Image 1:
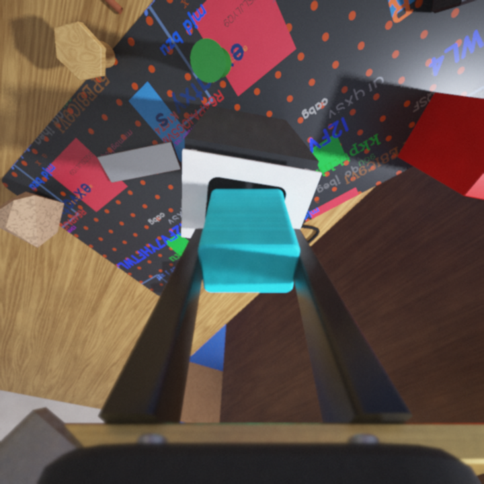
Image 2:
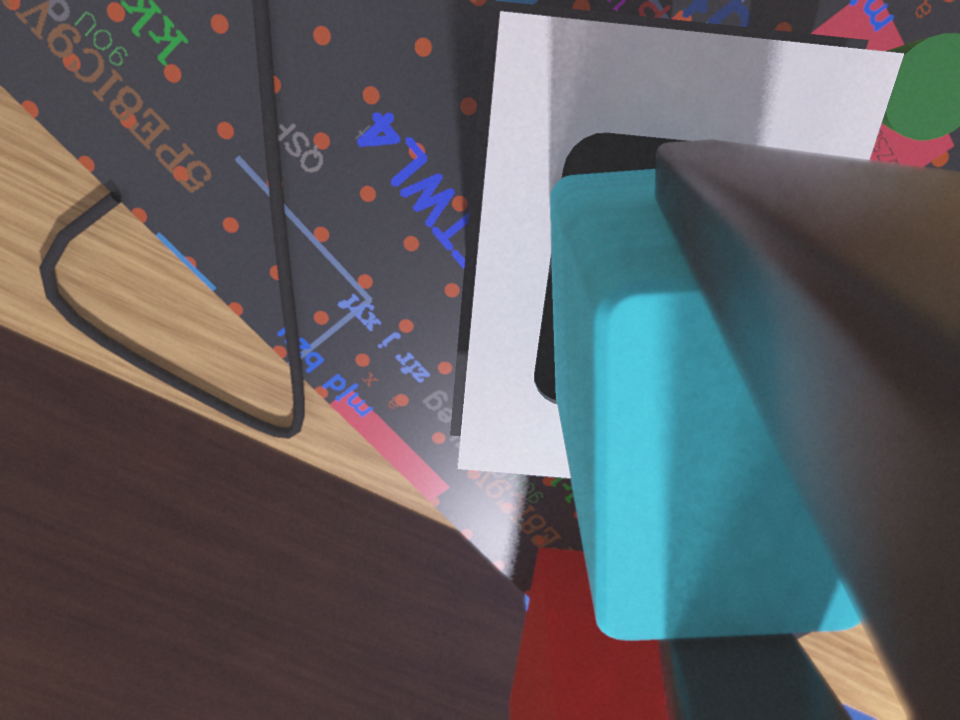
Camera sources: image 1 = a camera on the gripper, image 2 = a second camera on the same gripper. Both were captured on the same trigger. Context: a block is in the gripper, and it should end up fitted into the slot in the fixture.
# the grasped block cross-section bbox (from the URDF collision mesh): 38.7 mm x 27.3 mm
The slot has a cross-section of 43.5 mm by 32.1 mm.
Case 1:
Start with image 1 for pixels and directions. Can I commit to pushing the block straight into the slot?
No. Twist the block 10 degrees clockwise, as seen from its rear end. Then guide it straight in.
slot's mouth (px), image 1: (244, 207)
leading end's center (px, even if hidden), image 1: (246, 210)
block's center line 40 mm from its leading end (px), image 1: (248, 257)
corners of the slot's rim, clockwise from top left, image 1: (208, 175), (289, 188), (274, 235), (204, 225)
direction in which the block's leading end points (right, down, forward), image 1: [0.00, -0.60, 0.80]
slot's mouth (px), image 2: (651, 287)
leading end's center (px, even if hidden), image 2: (641, 297)
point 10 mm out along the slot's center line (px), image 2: (667, 310)
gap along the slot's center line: 0.3 mm
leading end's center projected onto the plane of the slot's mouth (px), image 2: (640, 296)
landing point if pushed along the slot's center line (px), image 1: (246, 210)
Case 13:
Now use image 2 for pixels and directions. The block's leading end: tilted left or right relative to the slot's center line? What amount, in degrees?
0 degrees
